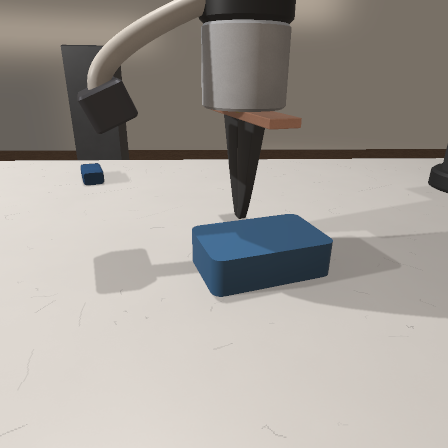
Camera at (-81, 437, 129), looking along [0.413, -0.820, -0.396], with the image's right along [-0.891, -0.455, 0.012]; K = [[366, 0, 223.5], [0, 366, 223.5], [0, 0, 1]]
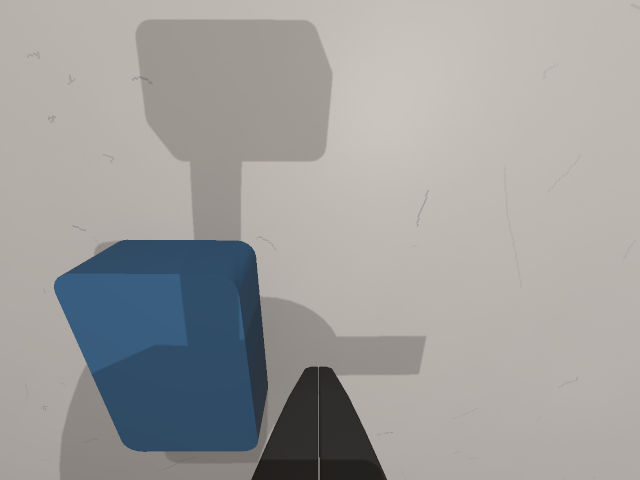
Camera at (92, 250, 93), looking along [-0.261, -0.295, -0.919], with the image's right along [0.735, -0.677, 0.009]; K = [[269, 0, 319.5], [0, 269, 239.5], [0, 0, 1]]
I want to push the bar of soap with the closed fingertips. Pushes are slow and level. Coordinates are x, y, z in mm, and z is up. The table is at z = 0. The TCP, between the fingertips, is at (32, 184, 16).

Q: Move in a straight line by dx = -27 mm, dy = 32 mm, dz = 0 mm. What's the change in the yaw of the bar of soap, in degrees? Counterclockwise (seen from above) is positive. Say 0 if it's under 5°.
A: 0
